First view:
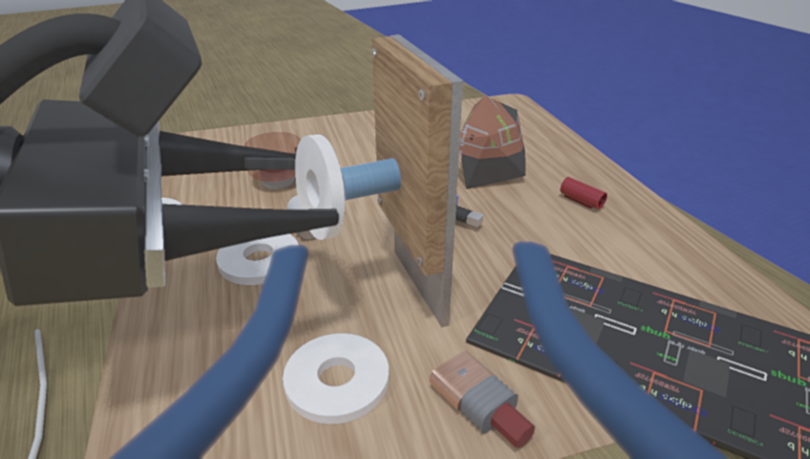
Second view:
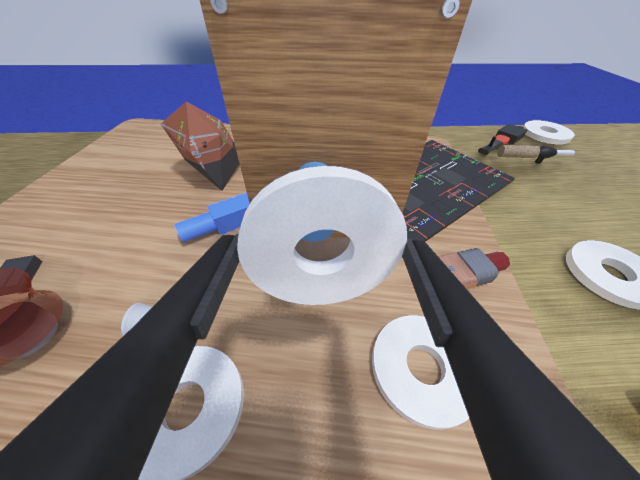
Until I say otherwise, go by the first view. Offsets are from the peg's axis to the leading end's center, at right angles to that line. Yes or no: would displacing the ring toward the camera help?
No
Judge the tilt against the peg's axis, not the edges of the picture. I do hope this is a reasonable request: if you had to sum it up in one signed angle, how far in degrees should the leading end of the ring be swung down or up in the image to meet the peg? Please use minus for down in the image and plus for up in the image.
+3.1°
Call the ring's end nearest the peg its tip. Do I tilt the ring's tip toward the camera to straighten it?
Yes.
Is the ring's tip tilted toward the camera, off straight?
No.
